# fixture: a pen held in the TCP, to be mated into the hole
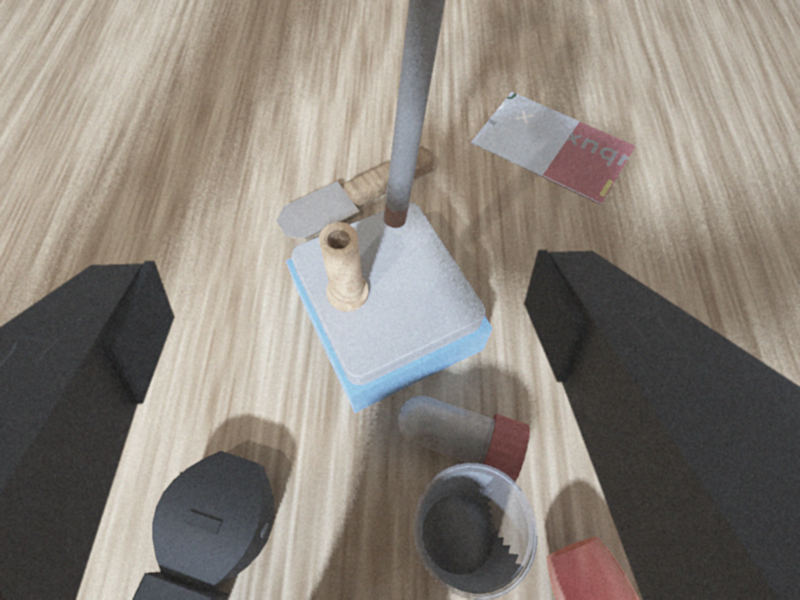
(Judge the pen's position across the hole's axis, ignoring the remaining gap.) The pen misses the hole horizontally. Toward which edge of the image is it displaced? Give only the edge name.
right

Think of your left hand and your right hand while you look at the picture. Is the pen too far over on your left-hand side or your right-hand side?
It's too far over on the right-hand side.

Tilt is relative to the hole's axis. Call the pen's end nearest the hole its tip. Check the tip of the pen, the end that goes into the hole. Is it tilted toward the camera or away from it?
Toward the camera

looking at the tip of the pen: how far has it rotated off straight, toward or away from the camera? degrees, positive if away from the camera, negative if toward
-2°

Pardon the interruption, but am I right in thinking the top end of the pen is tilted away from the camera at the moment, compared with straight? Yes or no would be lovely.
Yes

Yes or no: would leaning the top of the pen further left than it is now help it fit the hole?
yes

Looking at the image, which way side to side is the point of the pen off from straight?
Left

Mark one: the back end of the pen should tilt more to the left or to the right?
left
